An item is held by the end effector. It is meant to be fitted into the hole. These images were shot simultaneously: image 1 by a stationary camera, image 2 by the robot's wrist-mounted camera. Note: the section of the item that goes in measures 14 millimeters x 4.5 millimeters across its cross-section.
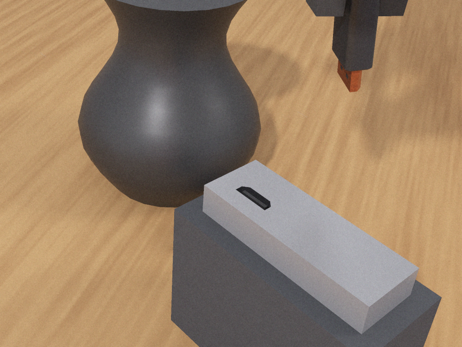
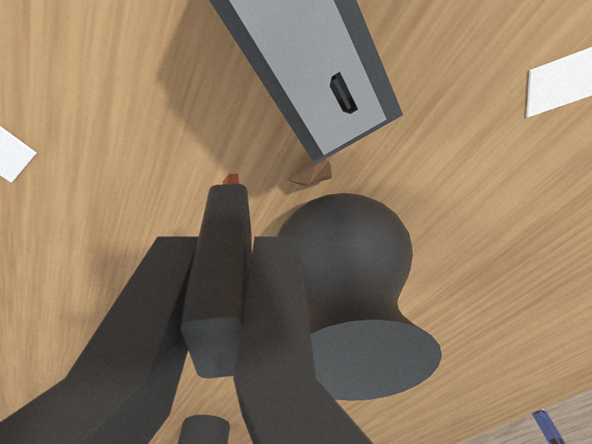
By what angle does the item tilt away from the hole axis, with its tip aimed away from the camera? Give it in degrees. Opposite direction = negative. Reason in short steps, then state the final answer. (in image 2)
If it were straight, the item would be seen about 33° from end-on
It's seen about 31° from end-on
Its tail end leans 33 - 31 = 2° towards the camera, so its tip points away from the camera
Final answer: 2
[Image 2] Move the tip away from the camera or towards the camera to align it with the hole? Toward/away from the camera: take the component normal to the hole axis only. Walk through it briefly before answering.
Image 2: tip at [233, 195], hole at [342, 95]
Image 1: tip at [349, 81], hole at [254, 196]
Let g be the gap along the axis, d the offset away from image 2's camera, and s the offset to the right in image 2
s ≈ -34.9 mm
In image 2 it looks 7.5 mm out along the axis: 0.29 g + 0.81 d + 0.51 s = 7.5
In image 1 it looks 44.0 mm out along the axis: 0.79 g + 0.59 d - 0.18 s = 44.0
Solving: g = 33.3 mm, d = 19.3 mm
Final answer: towards
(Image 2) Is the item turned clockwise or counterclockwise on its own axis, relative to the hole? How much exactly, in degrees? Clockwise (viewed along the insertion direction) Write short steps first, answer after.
Across its tip, its midline runs from [225, 195] to [240, 194]
Matched to the hole, that would run from [227, 198] to [239, 191]
So it's rolled about 32° clockwise
Final answer: 32° clockwise
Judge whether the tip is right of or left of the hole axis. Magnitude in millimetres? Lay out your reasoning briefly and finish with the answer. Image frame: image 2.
Tip at [233, 195], hole at [342, 95]
Gap along the axis ≈ 33.8 mm
Pushed straight in, it lands at [246, 148]
Its miss has a component of 96.4 px left
Scale that way ≈ 2.76 px/mm
Offset = 96.4 / 2.76 = 34.9 mm
Final answer: 34.9 mm left
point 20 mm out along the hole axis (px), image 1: [260, 149]
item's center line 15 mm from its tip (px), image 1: [353, 42]
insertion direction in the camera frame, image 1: [-0.07, 0.80, 0.59]
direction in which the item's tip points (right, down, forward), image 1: [0.03, 0.79, 0.62]
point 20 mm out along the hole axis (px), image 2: [352, 113]
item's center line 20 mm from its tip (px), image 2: [229, 237]
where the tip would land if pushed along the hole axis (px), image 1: [333, 160]
